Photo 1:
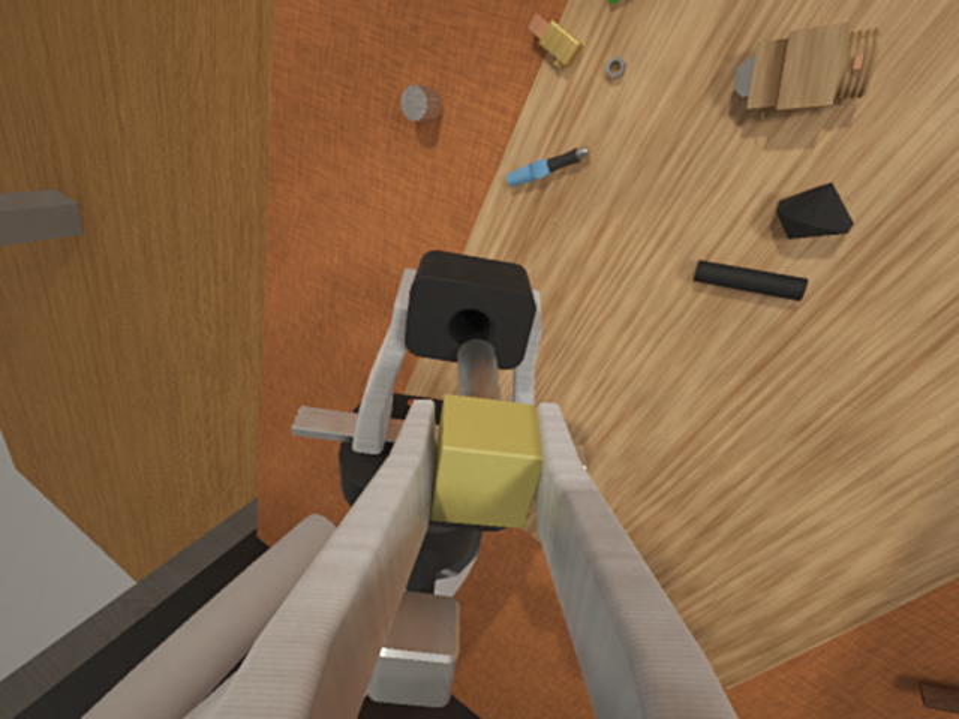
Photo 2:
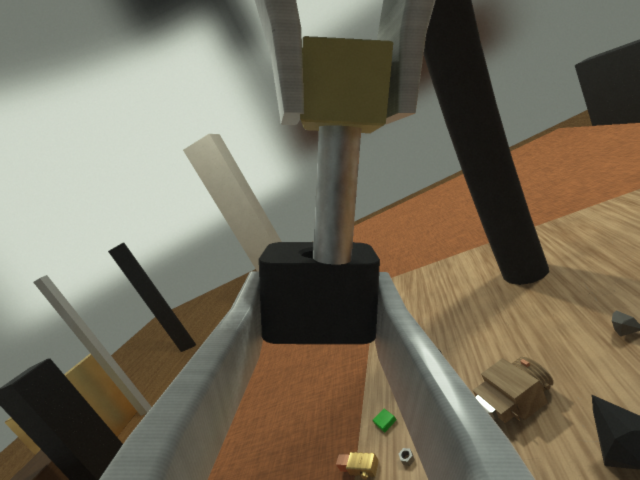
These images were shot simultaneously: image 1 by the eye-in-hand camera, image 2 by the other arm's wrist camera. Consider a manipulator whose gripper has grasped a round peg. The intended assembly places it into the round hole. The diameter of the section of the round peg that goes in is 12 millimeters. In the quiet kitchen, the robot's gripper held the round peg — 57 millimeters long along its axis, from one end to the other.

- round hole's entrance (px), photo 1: (470, 330)
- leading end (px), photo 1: (476, 355)
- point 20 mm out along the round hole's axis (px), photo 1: (469, 362)
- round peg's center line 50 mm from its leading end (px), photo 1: (484, 466)
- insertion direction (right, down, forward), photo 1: [0.00, -0.49, 0.87]
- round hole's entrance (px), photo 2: (321, 252)
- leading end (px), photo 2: (332, 258)
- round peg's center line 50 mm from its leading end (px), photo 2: (342, 83)
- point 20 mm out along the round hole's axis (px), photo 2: (321, 192)
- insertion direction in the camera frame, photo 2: [-0.01, 0.97, 0.23]
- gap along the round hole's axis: 0.4 mm
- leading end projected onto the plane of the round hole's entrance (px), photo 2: (332, 259)
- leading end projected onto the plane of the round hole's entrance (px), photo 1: (476, 355)

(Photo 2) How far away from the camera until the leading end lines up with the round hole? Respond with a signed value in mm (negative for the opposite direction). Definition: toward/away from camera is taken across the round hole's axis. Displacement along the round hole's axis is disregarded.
8.3

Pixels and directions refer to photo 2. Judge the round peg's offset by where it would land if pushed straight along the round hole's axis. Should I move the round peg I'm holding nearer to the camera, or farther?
I should move it farther.

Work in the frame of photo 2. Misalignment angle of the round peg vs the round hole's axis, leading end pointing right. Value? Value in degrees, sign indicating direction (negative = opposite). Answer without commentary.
-2.5

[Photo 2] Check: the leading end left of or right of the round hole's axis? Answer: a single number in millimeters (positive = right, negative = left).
3.6

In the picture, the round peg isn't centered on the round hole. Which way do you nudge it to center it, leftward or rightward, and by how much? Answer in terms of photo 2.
Leftward, 3.6 mm
